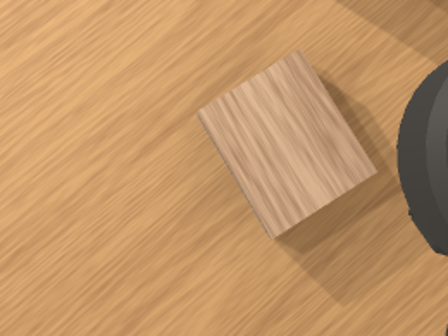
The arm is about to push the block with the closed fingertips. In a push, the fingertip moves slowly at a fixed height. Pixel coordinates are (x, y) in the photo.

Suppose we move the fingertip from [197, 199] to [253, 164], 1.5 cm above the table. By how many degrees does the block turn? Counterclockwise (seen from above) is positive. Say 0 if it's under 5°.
0

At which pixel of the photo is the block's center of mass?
[283, 142]
